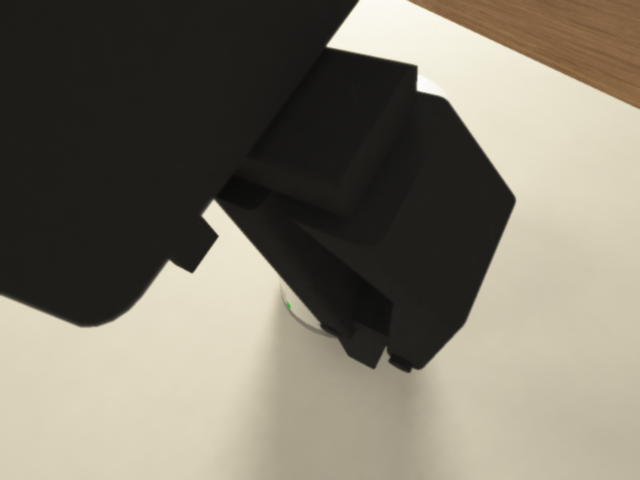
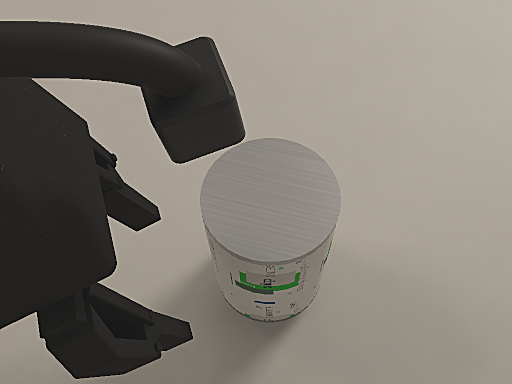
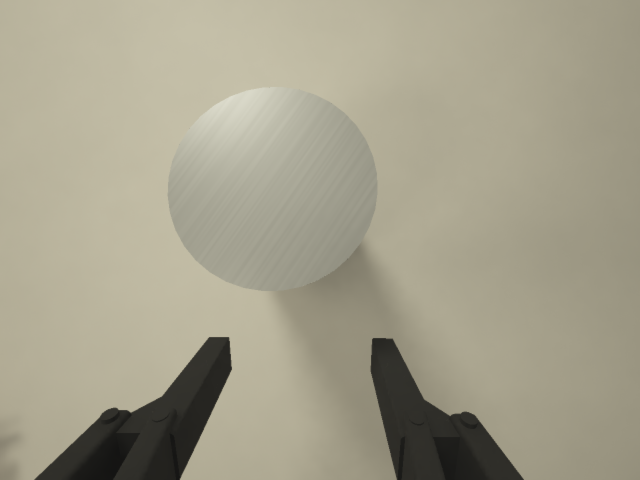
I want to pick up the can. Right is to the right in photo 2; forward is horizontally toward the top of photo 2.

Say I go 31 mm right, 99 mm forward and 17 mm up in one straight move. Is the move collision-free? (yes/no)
no
